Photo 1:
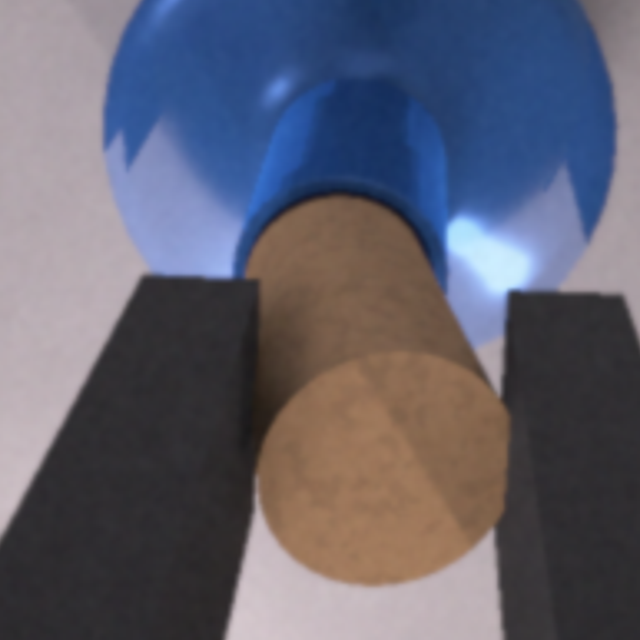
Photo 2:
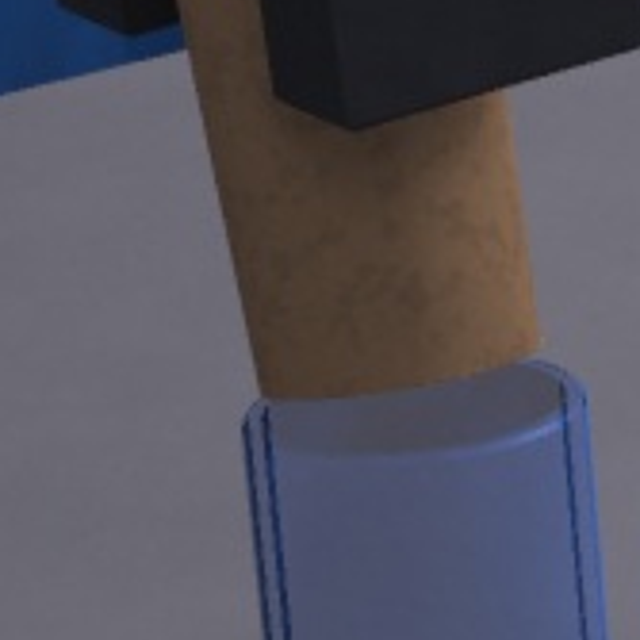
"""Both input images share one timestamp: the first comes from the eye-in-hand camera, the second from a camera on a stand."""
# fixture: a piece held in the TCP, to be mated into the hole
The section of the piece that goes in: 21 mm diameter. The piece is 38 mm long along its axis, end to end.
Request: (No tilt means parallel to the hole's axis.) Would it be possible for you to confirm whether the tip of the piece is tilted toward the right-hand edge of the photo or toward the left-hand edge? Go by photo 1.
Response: It is tilted toward the left-hand edge.
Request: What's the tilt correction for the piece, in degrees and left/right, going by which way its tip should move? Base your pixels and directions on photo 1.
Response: 10° right
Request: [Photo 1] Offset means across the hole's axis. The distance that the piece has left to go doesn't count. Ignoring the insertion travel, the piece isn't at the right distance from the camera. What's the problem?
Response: It's too close to the camera.
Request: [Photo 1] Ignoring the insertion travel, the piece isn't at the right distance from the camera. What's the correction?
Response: Move it farther from the camera.
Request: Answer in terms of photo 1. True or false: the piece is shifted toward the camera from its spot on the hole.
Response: True
